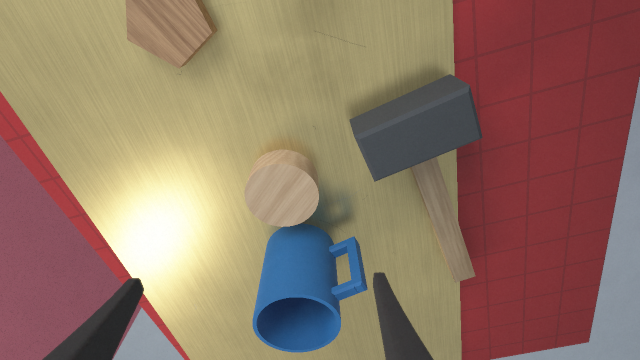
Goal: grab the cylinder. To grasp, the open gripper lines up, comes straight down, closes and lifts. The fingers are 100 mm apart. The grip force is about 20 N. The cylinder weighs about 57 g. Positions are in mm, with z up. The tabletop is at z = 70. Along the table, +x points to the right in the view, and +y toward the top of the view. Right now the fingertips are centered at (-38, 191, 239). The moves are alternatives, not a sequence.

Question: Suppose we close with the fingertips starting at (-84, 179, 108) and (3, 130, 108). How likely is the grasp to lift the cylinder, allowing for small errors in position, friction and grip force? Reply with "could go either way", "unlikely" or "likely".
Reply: unlikely

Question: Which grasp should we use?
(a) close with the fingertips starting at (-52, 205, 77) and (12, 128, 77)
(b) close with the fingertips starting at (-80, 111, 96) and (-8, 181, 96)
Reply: (b)

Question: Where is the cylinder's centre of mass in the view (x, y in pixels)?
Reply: (283, 188)

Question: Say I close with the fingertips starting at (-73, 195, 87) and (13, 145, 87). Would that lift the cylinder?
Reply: No.

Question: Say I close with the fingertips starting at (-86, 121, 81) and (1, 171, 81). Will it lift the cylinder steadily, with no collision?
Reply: Yes
